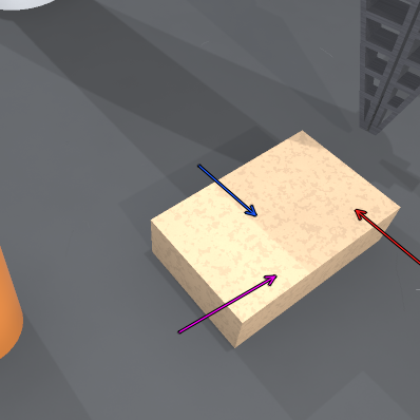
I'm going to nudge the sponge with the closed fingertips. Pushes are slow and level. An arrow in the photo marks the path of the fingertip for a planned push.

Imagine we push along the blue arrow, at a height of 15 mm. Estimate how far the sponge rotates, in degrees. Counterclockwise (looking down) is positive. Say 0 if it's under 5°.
0
